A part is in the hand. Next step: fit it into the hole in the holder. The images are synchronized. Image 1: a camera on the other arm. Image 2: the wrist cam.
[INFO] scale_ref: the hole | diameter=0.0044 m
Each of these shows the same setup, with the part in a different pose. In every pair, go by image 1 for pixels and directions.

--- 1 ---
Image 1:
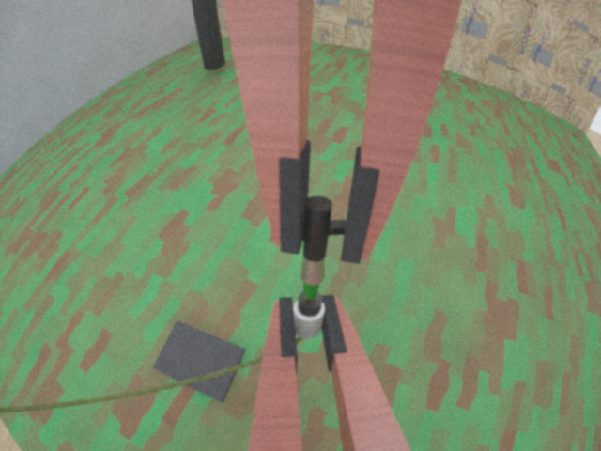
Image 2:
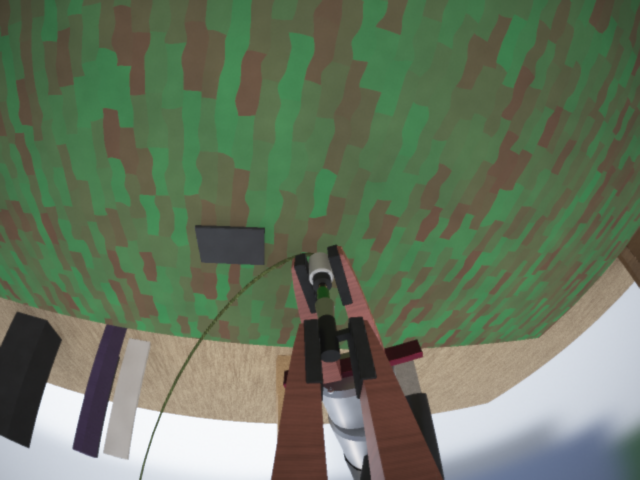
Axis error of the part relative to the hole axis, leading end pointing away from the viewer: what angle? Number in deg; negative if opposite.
0
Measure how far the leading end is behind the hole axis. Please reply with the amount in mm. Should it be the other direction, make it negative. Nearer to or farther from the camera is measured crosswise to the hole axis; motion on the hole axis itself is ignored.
0
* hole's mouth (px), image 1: [310, 298]
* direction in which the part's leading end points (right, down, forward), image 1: [-0.01, 0.78, 0.63]
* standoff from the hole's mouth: 0 mm

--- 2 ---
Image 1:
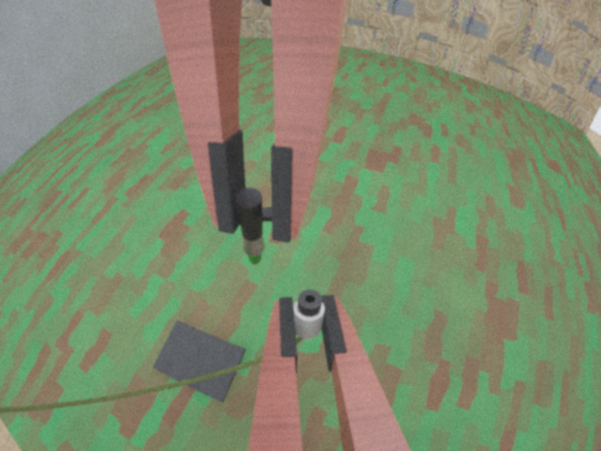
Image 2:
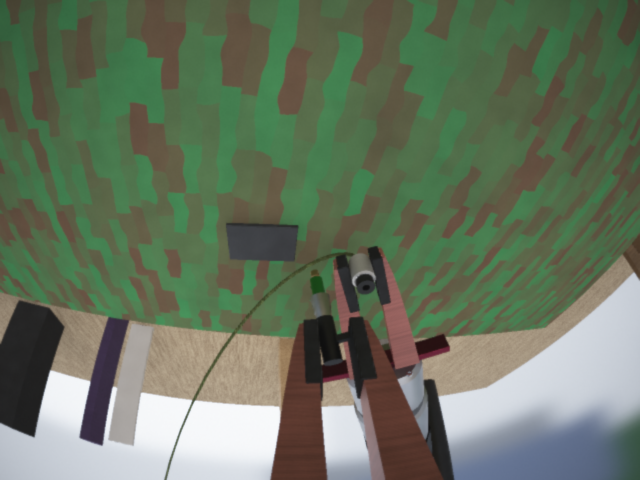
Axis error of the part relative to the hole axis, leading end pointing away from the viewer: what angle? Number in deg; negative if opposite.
19
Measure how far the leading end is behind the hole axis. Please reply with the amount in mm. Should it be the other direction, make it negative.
21
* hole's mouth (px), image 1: [310, 298]
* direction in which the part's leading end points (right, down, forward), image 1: [-0.06, 0.53, 0.85]
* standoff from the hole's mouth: 2 mm

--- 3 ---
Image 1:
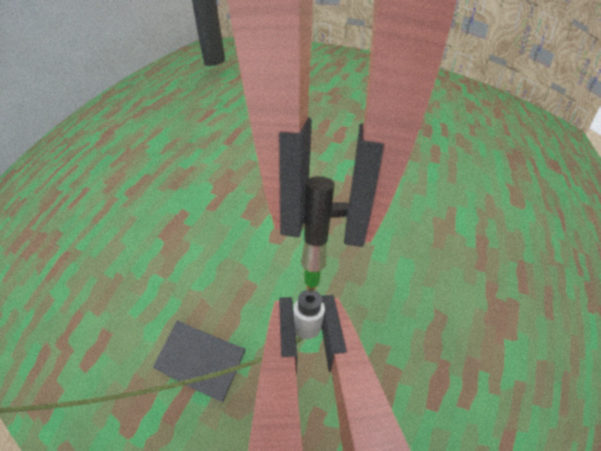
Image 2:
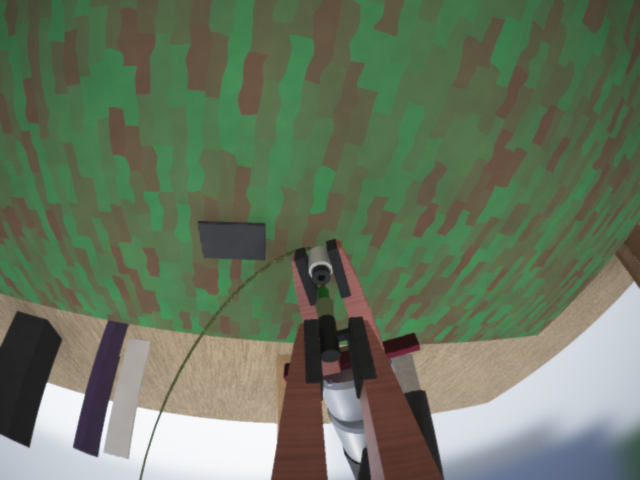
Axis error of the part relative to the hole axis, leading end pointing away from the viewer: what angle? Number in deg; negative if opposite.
0
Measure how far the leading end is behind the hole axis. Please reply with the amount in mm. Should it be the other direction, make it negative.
0
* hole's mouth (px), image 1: [310, 298]
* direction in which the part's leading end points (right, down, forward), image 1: [-0.01, 0.78, 0.63]
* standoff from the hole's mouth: 7 mm
